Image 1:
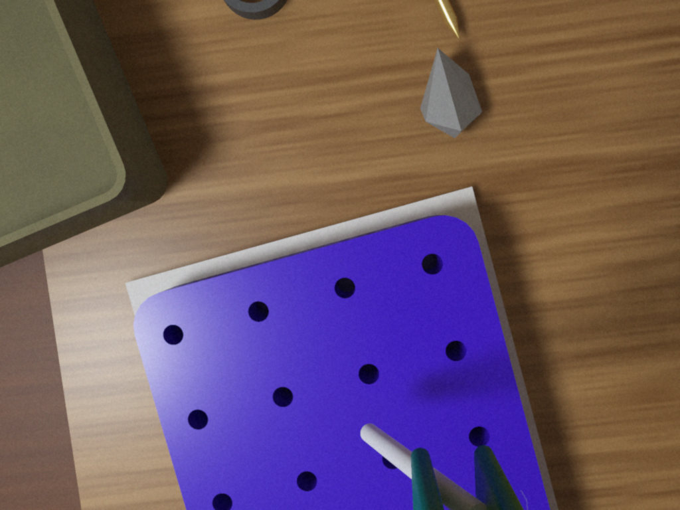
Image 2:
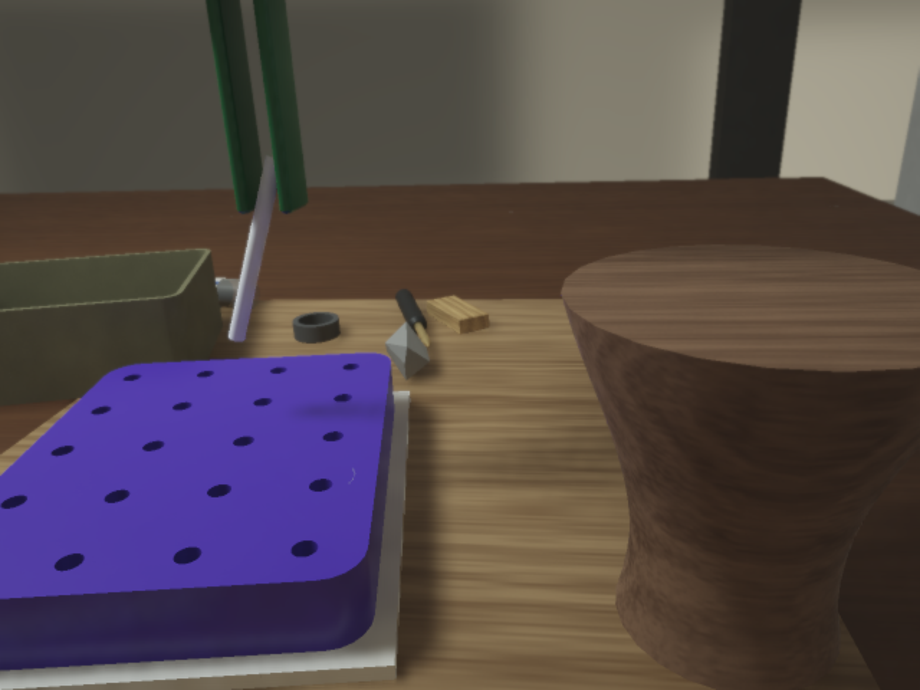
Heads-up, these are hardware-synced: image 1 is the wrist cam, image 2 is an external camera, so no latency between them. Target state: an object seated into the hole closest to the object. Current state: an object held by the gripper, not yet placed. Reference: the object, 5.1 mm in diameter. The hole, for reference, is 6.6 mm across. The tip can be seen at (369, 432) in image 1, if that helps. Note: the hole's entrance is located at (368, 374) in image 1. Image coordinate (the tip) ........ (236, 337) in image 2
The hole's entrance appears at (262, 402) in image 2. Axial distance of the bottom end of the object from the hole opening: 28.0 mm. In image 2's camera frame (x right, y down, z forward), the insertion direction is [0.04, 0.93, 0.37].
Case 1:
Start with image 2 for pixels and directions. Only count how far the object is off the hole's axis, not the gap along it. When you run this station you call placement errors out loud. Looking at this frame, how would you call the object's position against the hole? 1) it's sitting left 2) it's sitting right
1
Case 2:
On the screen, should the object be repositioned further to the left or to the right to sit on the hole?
It should be repositioned further to the right.
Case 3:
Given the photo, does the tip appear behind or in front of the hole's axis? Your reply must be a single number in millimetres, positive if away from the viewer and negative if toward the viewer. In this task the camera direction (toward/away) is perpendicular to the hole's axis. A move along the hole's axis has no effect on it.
-8.3
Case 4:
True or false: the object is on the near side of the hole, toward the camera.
True
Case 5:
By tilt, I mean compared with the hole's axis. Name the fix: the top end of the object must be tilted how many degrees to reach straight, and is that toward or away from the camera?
9 degrees away from the camera
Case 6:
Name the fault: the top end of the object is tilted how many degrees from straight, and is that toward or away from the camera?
9 degrees toward the camera
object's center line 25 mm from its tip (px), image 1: (405, 460)
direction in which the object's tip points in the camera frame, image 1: [-0.31, -0.03, 0.95]
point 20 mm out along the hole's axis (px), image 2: (254, 349)
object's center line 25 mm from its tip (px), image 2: (251, 268)
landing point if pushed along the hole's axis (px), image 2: (249, 414)
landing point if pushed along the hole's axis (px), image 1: (368, 404)
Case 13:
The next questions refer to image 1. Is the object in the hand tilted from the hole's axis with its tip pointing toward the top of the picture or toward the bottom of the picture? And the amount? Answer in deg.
2 deg down
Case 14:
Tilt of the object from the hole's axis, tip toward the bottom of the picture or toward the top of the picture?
down
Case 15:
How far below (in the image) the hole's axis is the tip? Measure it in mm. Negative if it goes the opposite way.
9.8
